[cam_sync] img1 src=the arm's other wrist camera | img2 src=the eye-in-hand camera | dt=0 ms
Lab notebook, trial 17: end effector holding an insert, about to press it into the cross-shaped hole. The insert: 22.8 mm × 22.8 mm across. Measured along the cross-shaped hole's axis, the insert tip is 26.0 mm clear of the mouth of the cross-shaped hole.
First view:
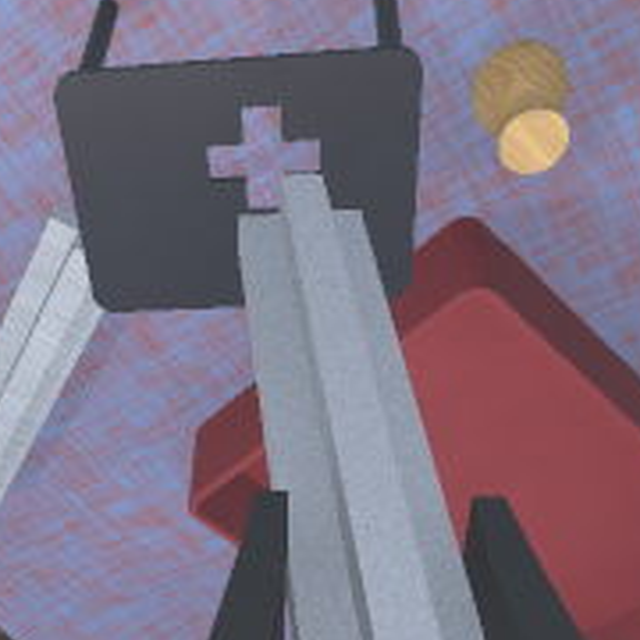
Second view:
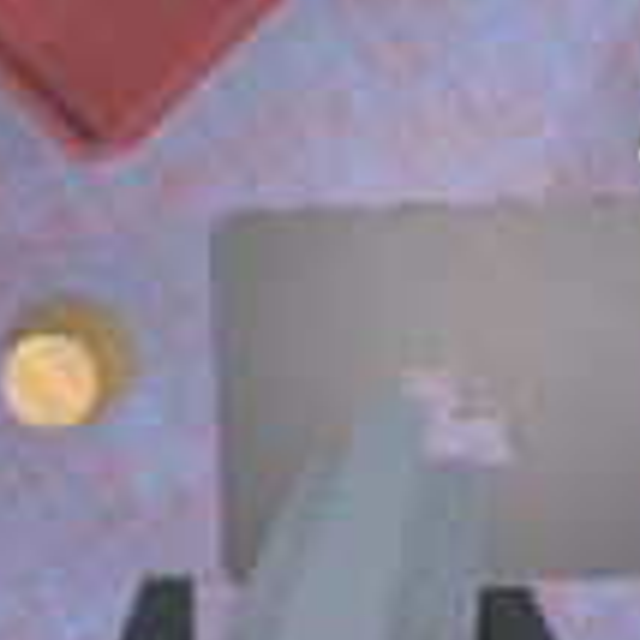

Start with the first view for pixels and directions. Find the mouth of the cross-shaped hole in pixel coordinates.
[263, 161]
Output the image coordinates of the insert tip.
[298, 230]
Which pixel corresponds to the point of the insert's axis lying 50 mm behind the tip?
[333, 396]
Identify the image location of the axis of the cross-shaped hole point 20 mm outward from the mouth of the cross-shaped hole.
[260, 212]
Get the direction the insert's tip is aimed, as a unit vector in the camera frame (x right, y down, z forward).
[-0.04, -0.74, 0.67]
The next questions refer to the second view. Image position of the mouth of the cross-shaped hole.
[433, 447]
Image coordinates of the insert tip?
[395, 482]
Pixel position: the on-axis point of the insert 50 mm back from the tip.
[370, 586]
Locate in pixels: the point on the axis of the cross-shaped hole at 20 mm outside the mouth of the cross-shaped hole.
[446, 476]
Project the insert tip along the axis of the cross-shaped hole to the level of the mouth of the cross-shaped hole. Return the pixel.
[382, 444]
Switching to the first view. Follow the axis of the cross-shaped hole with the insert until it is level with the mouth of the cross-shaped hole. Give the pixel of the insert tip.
[299, 162]
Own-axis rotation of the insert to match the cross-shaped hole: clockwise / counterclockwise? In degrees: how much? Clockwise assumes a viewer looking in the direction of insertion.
counterclockwise, 4°
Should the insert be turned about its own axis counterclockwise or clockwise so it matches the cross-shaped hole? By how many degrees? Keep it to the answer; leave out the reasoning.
counterclockwise, 4°
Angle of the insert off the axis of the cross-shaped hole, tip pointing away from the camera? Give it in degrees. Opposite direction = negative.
1
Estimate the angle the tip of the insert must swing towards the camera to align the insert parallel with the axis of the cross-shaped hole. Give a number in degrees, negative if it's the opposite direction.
1
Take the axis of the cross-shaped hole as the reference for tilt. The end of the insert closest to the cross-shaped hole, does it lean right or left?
It leans left.
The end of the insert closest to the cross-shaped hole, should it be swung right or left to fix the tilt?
It should be swung right.
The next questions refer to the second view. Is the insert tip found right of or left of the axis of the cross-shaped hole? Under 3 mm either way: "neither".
left
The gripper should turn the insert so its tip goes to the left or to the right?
So the tip goes to the left.
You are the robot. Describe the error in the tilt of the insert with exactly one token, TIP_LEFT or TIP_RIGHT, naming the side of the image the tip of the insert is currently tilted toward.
TIP_RIGHT
